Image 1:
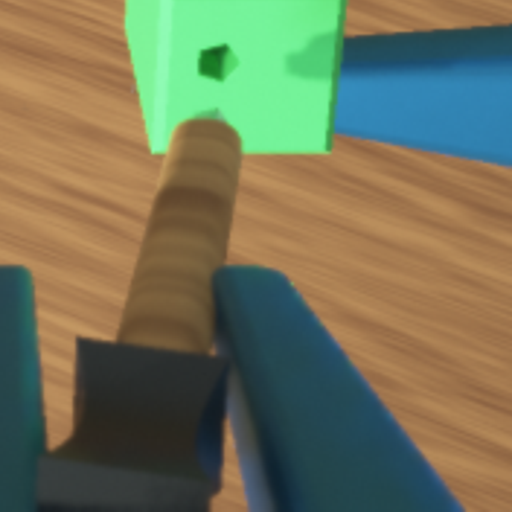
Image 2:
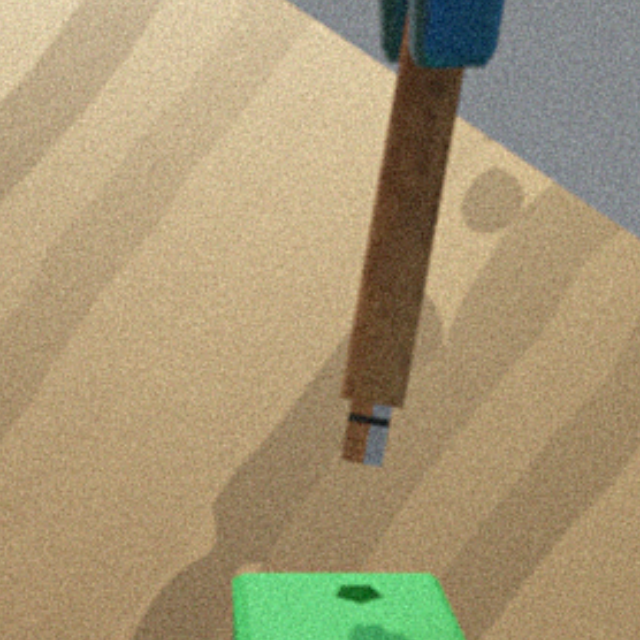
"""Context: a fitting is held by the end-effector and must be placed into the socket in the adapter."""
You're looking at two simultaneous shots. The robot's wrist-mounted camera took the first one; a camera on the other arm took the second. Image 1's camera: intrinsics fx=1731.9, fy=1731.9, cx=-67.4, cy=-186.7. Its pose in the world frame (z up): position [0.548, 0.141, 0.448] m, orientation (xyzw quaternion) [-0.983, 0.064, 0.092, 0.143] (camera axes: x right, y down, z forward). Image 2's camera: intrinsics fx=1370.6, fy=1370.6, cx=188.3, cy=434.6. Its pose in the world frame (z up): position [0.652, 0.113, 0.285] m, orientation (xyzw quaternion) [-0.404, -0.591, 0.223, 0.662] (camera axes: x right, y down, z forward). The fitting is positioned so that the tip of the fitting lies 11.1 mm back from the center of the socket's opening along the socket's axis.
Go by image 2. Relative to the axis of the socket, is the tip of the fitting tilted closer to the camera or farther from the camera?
closer
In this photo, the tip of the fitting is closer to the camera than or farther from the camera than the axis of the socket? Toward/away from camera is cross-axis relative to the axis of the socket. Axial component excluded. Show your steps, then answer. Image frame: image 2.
Image 2: tip at [360, 463], socket at [358, 593]
Image 1: tip at [211, 125], socket at [218, 63]
Let g be the gap along the axis, d the offset away from image 2's camera, and s the offset to the right in image 2
s ≈ -0.3 mm
In image 2 it looks 11.1 mm out along the axis: 0.92 g + 0.39 d = 11.1
In image 1 it looks -2.2 mm across the axis (right is positive): -0.9 d + 0.43 s = -2.2
Solving: g = 11.1 mm, d = 2.3 mm
So: farther
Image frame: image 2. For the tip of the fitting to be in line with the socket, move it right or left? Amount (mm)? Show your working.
Tip at [360, 463], socket at [358, 593]
Gap along the axis ≈ 11.1 mm
Pushed straight in, it lands at [355, 583]
Its miss has a component of 3.0 px left
Scale that way ≈ 11.52 px/mm
Offset = 3.0 / 11.52 = 0.3 mm
So: 0.3 mm right
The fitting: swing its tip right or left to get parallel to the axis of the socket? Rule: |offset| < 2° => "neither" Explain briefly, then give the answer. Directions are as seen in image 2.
Tip at [360, 463]
30 mm back along its center line: [422, 116]
If it were straight, that would be at [373, 105]
The difference has a component of 51.2 px right
At about 12.25 px/mm, that's 51.2 / 12.25 = 4.2 mm
Its rear end leans asin(4.2 / 30) = 8° that way, so its tip points left
So: right
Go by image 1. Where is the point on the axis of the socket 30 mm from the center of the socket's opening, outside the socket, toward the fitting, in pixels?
[275, 254]
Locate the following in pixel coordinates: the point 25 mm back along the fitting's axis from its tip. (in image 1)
[184, 246]
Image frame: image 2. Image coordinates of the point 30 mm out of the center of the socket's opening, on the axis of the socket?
[371, 248]
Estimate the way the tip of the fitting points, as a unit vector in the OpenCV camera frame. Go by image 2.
[-0.17, 0.98, 0.05]
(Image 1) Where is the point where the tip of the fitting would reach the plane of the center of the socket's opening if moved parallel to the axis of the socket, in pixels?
[193, 62]
